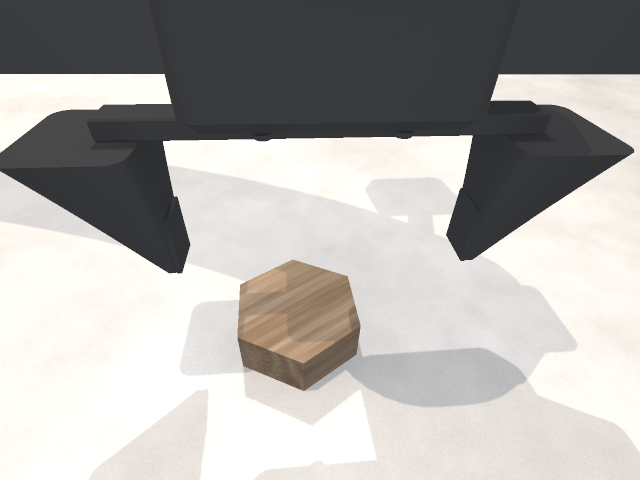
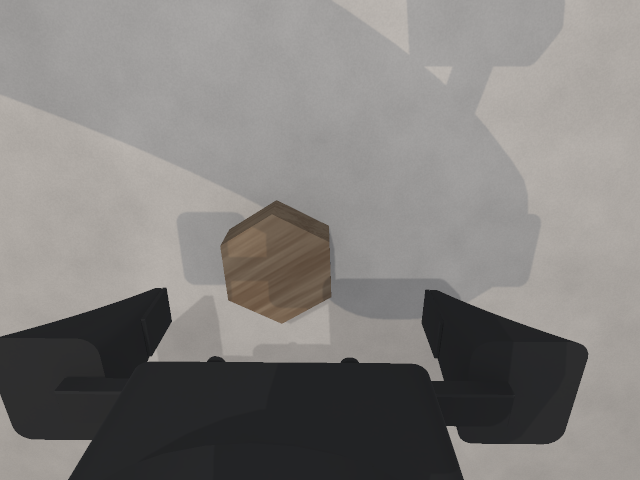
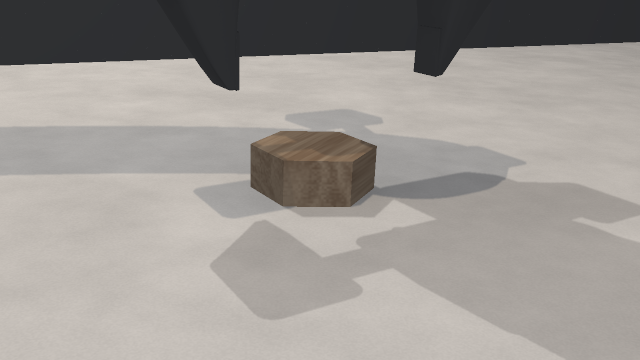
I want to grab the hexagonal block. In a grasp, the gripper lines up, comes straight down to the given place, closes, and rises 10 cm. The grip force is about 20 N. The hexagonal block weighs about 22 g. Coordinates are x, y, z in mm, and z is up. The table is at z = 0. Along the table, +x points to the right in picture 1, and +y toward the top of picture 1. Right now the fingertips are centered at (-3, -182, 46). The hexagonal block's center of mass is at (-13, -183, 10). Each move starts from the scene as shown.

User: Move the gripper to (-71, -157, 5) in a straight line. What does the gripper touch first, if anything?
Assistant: The hexagonal block

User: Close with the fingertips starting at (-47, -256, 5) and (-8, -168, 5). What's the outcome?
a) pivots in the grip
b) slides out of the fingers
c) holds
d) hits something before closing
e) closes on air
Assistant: d

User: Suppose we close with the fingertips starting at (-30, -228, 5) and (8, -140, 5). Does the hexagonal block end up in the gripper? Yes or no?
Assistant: Yes

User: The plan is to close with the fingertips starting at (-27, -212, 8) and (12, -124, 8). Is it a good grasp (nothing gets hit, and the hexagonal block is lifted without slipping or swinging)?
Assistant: Yes
